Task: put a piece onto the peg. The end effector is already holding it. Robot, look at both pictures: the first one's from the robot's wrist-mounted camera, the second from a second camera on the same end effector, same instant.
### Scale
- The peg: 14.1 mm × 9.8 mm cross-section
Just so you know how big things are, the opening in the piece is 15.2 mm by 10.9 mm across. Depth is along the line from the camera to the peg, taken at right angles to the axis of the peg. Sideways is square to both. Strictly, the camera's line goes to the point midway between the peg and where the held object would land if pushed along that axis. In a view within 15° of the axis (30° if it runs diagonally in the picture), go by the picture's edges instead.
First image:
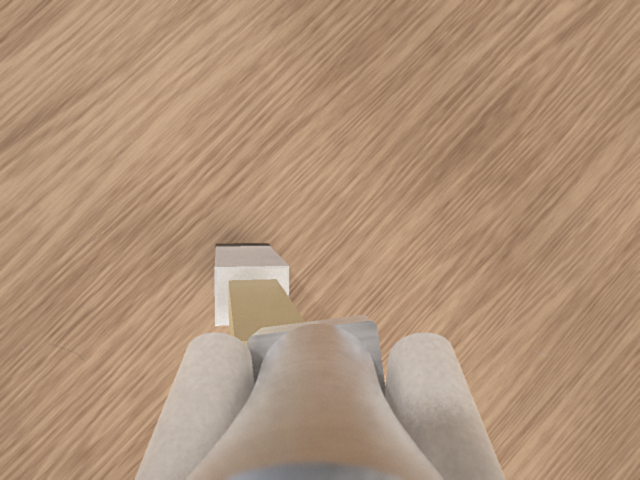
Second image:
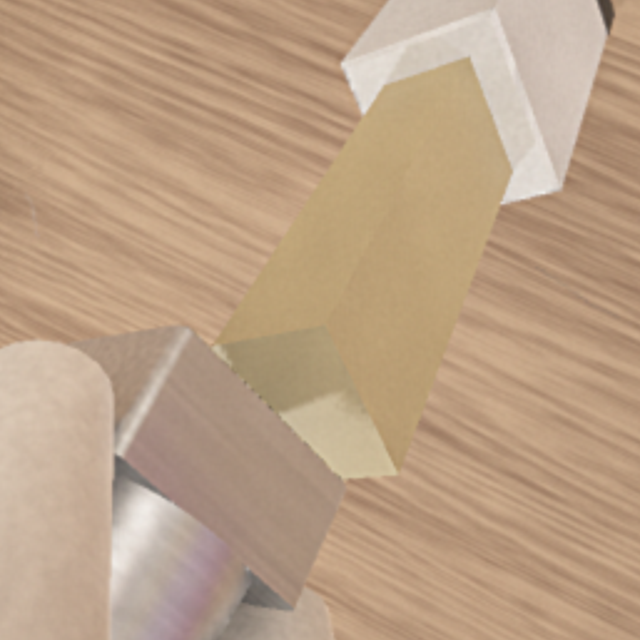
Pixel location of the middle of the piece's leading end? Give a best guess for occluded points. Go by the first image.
(317, 364)
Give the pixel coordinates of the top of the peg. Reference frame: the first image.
(275, 366)
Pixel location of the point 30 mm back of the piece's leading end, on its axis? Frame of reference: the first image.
(316, 436)
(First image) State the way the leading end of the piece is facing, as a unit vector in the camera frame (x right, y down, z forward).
[0.00, 0.10, 1.00]
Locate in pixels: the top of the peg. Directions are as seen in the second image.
(304, 410)
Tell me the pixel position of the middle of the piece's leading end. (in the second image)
(205, 412)
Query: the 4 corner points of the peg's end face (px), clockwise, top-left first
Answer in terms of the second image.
(211, 346), (325, 324), (398, 474), (286, 483)
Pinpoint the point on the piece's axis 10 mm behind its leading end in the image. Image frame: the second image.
(140, 533)
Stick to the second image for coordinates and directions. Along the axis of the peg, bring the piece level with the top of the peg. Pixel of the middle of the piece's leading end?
(241, 354)
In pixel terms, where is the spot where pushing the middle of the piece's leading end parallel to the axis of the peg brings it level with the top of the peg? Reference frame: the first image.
(308, 348)
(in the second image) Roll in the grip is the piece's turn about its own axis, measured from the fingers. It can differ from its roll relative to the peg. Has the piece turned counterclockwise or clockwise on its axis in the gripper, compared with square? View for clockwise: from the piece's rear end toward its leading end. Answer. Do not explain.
counterclockwise
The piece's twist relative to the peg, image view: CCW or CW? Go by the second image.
CCW
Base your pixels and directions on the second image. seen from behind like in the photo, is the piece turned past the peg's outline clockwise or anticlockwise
anticlockwise
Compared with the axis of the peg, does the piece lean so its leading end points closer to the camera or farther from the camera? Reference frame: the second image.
closer
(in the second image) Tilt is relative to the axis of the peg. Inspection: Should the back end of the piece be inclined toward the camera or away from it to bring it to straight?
The back end should be inclined 18° toward the camera.
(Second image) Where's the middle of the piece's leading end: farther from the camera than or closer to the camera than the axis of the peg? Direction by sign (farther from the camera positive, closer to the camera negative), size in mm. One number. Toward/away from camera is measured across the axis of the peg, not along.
-1.9
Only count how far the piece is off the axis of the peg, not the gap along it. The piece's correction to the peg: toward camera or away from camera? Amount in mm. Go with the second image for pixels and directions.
Away from camera, 1.9 mm.
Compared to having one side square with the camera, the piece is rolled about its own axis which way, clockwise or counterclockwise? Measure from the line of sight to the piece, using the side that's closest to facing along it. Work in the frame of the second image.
clockwise
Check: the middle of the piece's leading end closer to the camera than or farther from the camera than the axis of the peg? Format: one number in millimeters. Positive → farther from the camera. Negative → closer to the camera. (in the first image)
-0.2
